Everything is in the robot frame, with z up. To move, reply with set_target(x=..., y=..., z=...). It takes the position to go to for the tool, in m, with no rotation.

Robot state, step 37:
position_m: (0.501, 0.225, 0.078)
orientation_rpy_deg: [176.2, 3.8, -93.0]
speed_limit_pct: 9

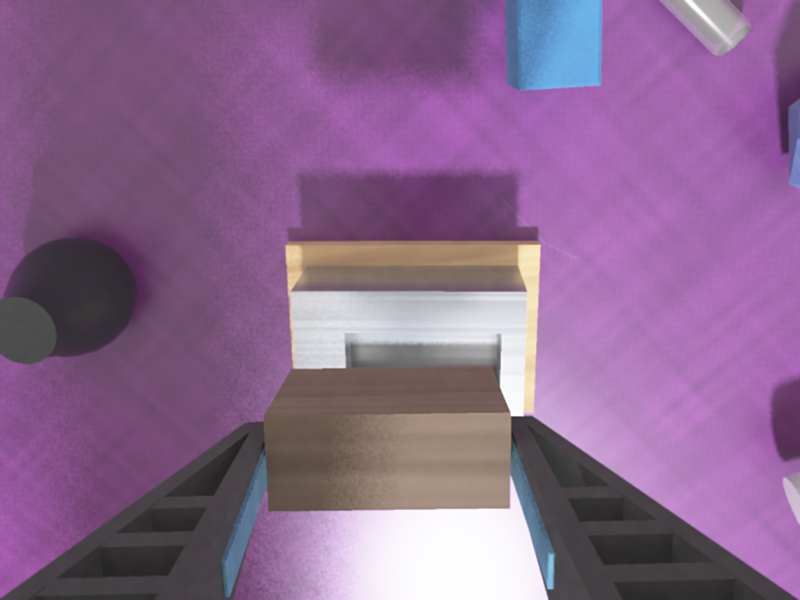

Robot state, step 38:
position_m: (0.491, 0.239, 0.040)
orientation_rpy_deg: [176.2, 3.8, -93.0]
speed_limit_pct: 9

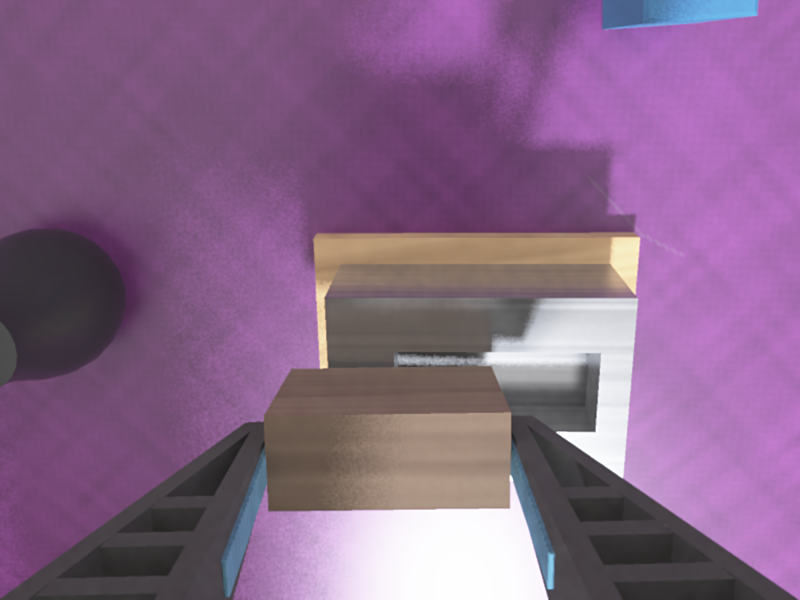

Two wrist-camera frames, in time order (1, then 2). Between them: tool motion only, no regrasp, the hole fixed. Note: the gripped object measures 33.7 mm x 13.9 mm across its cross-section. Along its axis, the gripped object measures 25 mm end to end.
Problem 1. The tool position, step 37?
(0.501, 0.225, 0.078)
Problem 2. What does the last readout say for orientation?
[176.2, 3.8, -93.0]
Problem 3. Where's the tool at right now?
(0.491, 0.239, 0.040)
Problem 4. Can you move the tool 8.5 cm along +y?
set_target(x=0.491, y=0.324, z=0.040)
